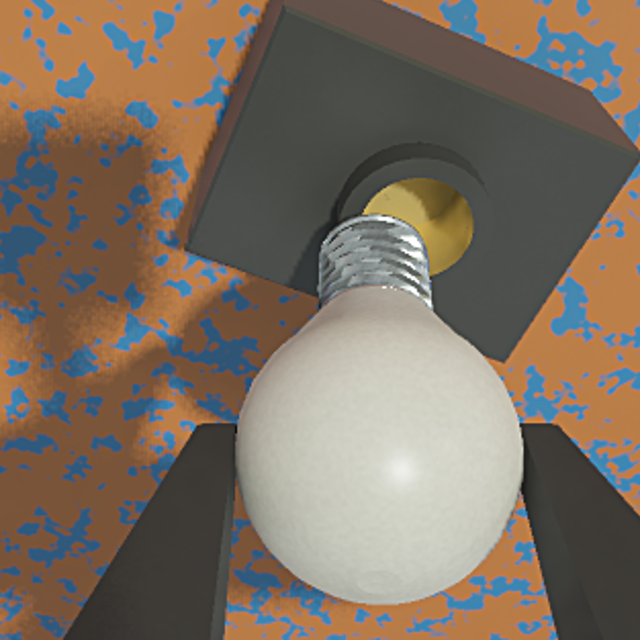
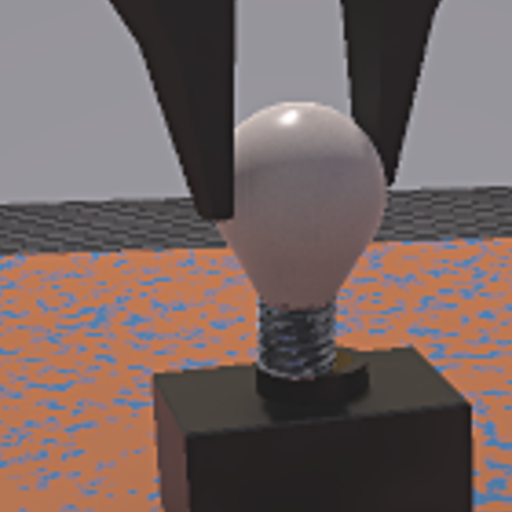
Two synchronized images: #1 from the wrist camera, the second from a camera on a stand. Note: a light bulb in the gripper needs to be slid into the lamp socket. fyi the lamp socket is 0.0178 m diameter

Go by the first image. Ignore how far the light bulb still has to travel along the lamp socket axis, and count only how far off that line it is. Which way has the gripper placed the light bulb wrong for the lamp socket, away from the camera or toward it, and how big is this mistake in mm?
Away from the camera, 2 mm.
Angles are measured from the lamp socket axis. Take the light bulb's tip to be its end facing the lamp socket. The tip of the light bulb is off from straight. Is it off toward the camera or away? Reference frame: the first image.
toward
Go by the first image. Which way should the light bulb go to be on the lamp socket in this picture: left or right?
right
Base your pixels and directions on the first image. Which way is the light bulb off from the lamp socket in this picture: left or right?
left
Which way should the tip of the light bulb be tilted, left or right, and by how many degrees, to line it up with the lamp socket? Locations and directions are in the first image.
Left, 5 degrees
